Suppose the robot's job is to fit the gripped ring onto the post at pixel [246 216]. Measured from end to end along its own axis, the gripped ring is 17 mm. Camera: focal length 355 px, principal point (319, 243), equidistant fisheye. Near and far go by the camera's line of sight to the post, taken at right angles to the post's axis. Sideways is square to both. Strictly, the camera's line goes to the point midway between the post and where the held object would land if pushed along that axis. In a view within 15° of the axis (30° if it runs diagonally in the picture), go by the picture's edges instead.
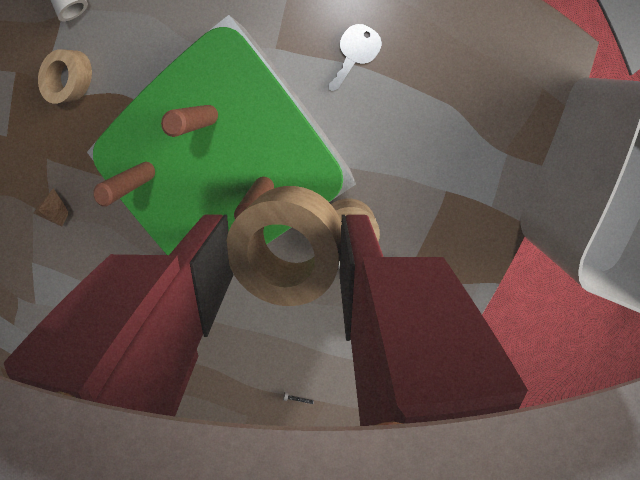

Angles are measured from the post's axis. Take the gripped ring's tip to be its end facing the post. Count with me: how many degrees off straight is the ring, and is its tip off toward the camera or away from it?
3 degrees, toward the camera.
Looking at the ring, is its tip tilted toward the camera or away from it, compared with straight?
toward
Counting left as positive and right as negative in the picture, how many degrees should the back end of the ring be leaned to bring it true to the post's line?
-8°
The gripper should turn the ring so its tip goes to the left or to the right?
So the tip goes to the left.
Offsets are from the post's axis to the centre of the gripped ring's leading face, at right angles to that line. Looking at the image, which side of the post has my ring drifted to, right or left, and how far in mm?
Right, 17.4 mm
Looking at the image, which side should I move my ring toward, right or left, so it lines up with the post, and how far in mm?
Left, 17.4 mm
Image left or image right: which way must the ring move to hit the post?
Image left
